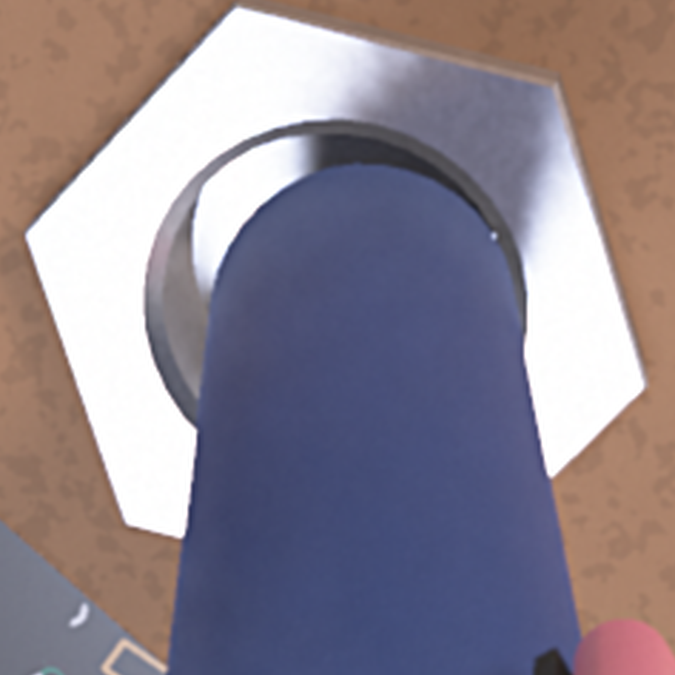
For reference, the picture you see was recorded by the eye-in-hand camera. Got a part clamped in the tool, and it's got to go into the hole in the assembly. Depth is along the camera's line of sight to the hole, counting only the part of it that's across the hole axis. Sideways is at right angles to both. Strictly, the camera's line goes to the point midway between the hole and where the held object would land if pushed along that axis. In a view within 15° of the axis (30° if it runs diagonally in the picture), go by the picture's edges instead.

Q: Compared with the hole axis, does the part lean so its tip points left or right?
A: Left

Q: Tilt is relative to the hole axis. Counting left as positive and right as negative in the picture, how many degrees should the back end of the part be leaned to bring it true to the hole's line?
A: 6°

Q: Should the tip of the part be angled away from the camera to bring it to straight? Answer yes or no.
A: no

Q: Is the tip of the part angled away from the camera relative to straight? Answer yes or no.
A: yes

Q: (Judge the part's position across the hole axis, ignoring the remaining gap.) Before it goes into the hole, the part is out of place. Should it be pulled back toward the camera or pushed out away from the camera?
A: Pushed out
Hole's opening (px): (334, 310)
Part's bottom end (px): (363, 313)
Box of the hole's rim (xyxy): [160, 138, 510, 477]
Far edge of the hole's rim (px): (271, 464)
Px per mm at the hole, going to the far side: 13.2
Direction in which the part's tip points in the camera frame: [-0.03, -0.33, 0.94]
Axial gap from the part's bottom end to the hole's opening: 3.7 mm
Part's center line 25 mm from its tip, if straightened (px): (319, 421)
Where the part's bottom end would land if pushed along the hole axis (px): (368, 299)
